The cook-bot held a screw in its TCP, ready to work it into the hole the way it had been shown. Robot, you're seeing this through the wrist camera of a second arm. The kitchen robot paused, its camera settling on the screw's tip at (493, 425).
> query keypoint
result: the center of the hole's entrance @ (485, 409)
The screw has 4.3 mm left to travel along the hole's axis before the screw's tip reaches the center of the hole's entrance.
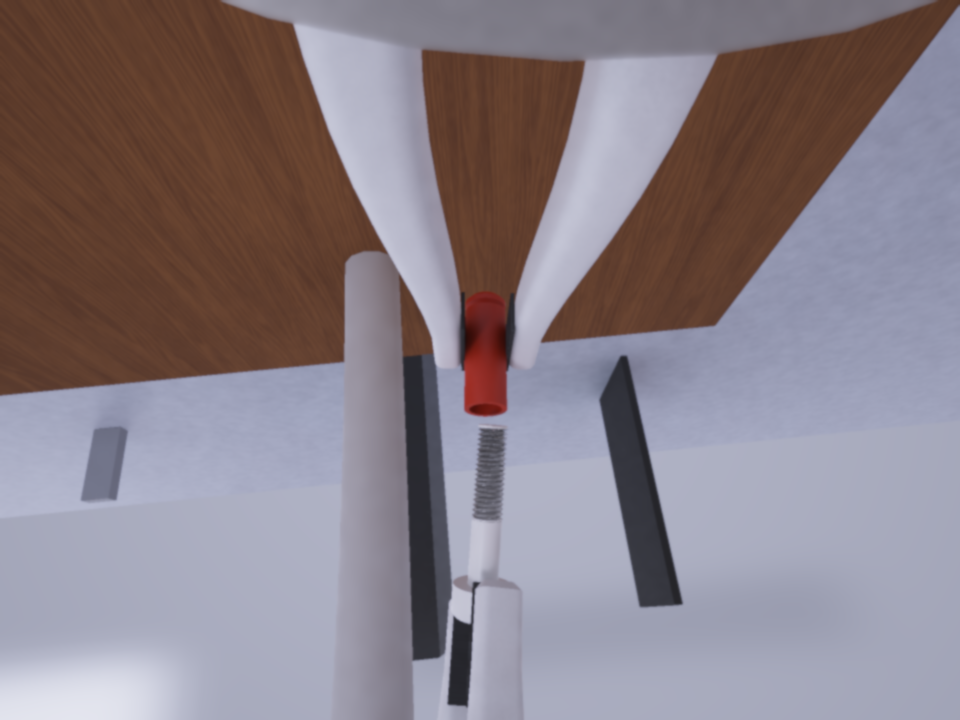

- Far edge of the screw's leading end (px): (493, 424)
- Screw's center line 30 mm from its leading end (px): (485, 543)
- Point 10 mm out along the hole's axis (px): (485, 446)
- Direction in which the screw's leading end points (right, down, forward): [0.07, -1.00, 0.06]
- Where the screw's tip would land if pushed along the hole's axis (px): (493, 409)

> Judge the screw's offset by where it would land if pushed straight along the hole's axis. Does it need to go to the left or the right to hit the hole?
left

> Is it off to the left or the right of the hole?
right

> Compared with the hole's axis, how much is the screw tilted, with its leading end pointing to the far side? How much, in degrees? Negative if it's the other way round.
-21

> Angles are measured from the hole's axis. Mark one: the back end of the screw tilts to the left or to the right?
left
